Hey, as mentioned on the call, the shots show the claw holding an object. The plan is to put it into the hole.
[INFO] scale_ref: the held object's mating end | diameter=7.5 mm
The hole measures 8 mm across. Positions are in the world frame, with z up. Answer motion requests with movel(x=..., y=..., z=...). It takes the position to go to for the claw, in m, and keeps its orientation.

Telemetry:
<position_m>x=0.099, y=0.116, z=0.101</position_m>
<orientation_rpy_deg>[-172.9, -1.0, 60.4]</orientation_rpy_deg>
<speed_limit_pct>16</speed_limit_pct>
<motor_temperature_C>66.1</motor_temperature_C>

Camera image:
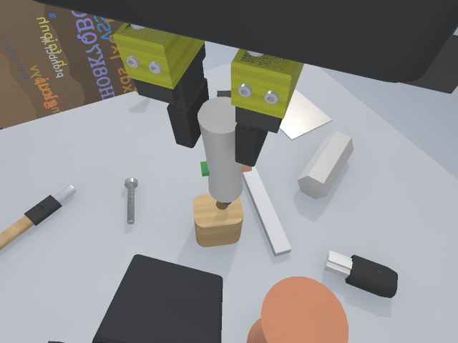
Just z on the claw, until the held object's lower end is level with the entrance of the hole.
movel(x=0.099, y=0.116, z=0.095)
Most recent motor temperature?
66.1 C
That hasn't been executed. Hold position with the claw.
movel(x=0.099, y=0.116, z=0.101)
